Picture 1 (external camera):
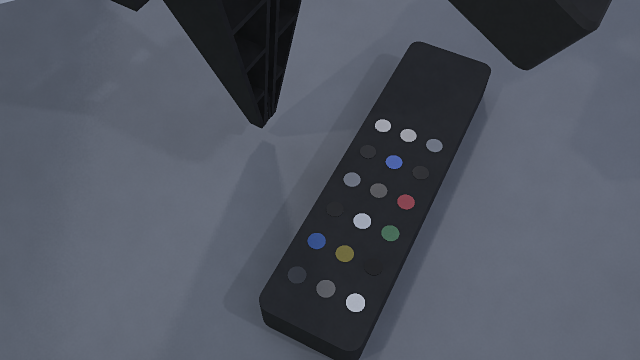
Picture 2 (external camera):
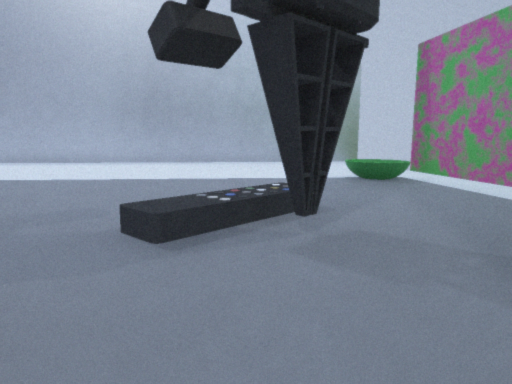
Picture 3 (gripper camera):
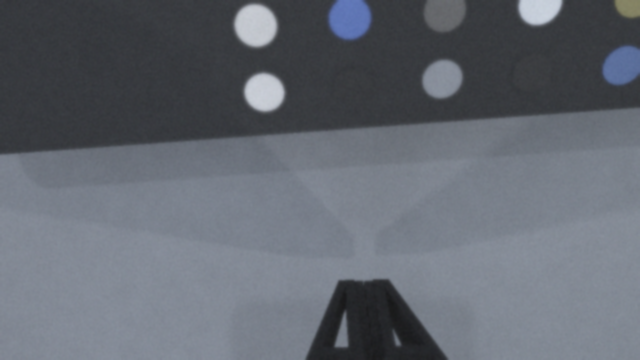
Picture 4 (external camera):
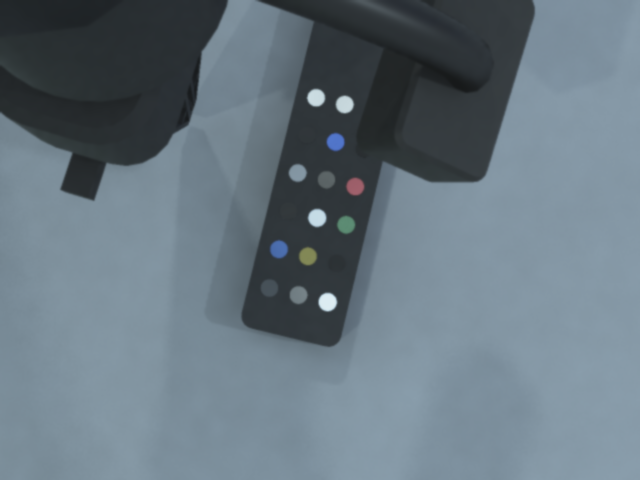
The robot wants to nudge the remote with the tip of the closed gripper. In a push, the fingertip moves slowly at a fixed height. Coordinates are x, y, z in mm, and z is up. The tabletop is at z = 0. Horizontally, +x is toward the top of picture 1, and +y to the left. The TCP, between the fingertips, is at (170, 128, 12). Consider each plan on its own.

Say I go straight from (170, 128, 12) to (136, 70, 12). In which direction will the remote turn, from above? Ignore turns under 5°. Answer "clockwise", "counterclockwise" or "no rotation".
no rotation

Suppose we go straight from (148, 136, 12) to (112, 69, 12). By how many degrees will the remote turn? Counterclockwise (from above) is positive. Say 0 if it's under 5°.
26

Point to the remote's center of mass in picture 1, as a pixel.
(388, 180)

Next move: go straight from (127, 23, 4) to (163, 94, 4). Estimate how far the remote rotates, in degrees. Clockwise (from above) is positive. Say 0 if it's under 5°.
-33

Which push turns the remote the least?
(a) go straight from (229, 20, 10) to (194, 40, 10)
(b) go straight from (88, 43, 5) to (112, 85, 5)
(a)

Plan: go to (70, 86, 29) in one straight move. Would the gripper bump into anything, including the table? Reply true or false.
false

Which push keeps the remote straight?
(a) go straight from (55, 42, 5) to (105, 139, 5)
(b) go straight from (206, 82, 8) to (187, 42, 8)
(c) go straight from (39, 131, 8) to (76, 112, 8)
(c)

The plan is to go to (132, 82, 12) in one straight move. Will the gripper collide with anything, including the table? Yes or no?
Yes

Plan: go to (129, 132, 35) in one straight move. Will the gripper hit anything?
No.

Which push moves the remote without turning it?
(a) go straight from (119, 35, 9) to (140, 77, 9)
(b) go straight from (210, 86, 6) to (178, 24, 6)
(a)
